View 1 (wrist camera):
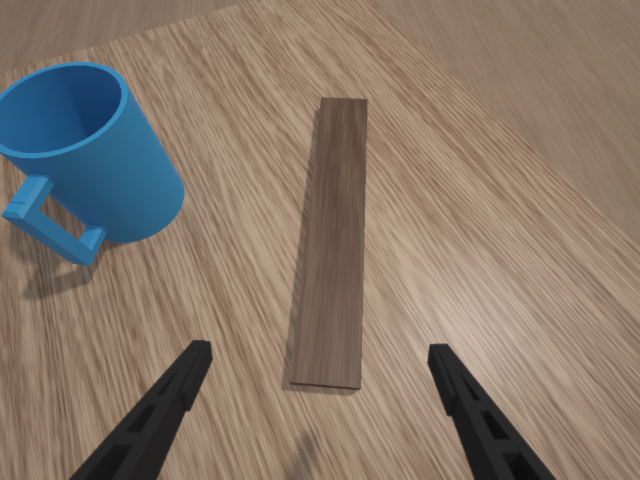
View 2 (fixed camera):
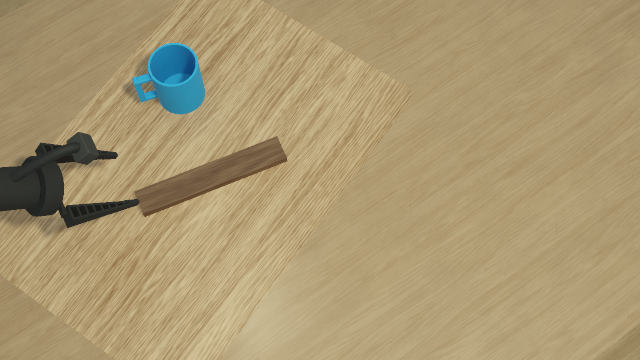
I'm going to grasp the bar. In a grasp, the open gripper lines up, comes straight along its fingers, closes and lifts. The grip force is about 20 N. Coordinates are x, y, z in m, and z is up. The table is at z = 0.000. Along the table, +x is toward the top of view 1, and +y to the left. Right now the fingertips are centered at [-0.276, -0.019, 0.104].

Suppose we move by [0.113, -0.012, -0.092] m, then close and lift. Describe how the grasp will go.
It's held firmly, and lifts cleanly.

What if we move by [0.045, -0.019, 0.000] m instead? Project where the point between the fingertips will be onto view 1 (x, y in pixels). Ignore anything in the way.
[366, 237]

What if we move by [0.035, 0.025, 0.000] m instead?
[255, 261]

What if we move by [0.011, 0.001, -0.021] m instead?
[316, 332]

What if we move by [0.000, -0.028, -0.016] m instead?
[393, 359]

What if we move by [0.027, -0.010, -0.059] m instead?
[339, 319]

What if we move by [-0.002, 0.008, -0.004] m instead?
[297, 358]

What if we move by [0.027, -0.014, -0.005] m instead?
[356, 282]

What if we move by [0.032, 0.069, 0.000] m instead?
[144, 268]
